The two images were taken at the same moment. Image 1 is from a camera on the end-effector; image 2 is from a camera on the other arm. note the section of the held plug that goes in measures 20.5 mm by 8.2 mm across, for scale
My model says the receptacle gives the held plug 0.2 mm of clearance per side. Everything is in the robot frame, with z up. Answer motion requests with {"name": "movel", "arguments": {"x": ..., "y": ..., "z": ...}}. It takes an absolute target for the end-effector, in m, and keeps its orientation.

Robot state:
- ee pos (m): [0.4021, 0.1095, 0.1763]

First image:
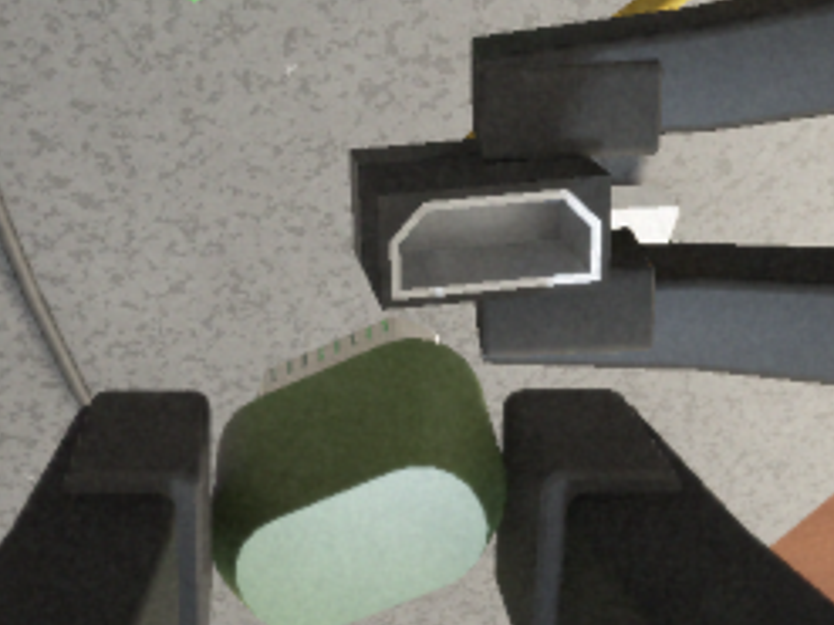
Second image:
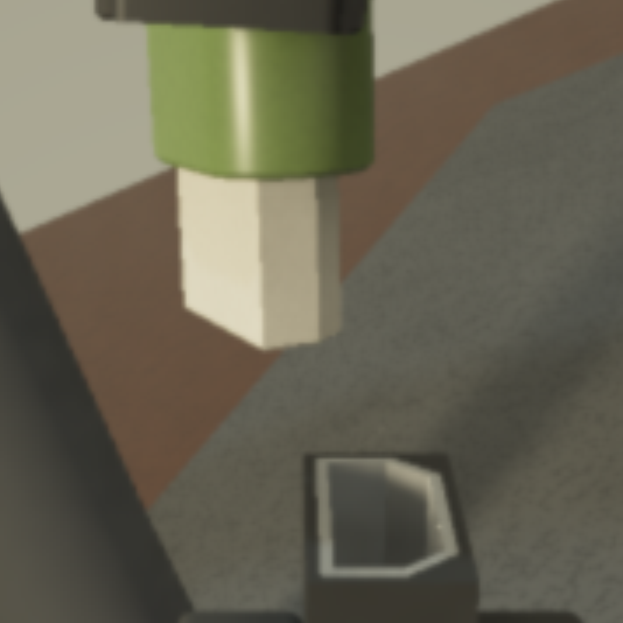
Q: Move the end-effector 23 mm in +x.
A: {"name": "movel", "arguments": {"x": 0.4251, "y": 0.1095, "z": 0.1763}}
